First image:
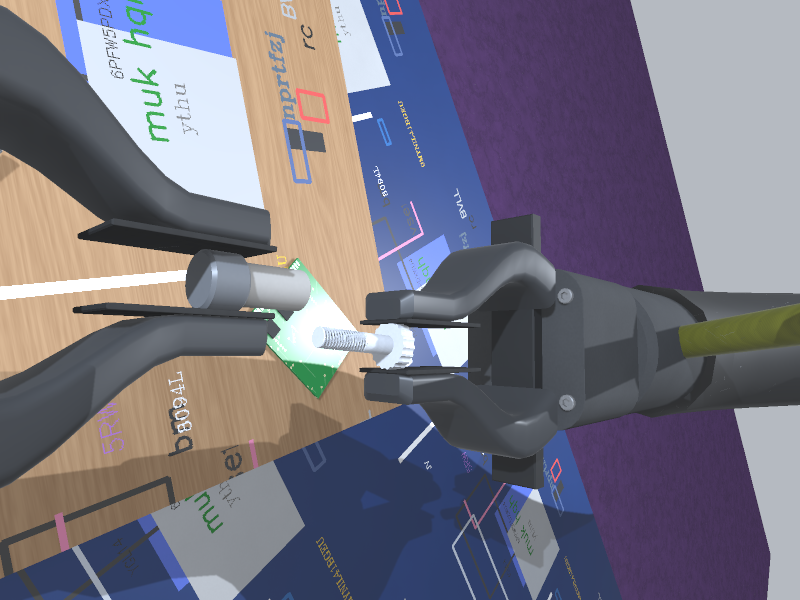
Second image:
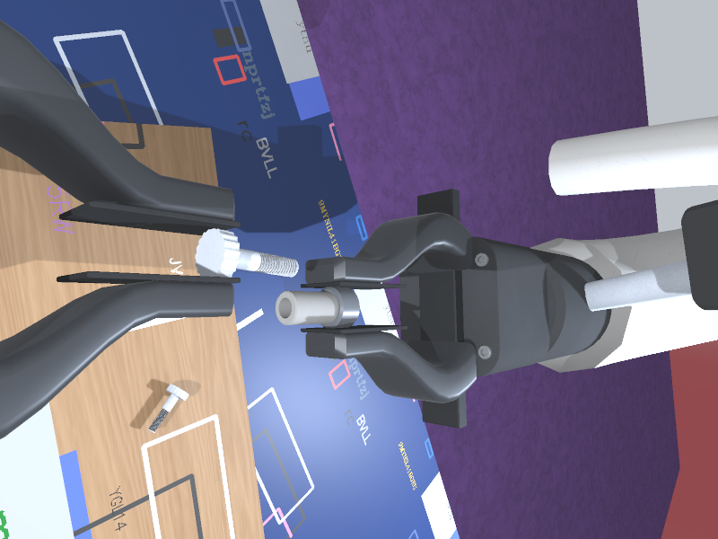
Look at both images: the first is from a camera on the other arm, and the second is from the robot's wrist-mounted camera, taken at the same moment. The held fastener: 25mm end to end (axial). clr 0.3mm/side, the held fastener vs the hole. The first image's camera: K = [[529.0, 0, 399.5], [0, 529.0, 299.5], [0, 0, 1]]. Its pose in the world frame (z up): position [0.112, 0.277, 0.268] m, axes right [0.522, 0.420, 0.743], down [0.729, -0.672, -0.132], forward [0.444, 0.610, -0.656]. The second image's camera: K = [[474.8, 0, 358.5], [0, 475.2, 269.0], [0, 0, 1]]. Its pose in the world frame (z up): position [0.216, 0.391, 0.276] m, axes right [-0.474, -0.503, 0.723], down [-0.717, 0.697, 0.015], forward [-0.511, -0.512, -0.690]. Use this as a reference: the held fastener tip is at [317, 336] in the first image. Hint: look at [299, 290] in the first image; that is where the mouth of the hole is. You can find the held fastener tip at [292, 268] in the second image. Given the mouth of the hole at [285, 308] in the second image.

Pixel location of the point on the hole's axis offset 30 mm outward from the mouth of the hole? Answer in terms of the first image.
[390, 300]

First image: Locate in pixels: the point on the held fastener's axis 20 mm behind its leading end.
[383, 344]

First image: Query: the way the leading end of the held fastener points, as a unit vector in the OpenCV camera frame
[-0.71, -0.15, -0.69]

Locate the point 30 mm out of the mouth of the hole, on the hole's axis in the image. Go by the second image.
[179, 309]

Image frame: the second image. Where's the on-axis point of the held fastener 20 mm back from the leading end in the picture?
[228, 256]

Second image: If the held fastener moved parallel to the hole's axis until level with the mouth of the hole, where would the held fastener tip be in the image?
[297, 268]

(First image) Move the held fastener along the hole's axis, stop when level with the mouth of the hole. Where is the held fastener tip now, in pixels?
[312, 336]

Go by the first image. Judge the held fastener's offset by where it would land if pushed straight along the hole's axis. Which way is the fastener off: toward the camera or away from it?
Toward the camera, 6 mm.

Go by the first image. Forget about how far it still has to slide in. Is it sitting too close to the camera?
Yes

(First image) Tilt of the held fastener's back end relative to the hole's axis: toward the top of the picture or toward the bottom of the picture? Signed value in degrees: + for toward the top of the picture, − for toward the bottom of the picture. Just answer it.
-4

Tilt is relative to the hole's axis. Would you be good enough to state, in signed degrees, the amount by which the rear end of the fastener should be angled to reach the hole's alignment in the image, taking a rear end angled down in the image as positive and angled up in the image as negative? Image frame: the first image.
-4°

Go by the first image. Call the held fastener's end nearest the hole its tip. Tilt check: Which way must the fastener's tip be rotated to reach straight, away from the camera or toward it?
The tip must be rotated 3° toward the camera.

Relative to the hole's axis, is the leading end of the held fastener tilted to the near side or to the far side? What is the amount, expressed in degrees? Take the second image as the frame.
far side, 2°

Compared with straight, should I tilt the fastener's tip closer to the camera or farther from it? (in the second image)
Closer to the camera.

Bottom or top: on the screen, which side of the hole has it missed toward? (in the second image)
top

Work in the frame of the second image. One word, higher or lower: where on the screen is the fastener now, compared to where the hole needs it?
higher
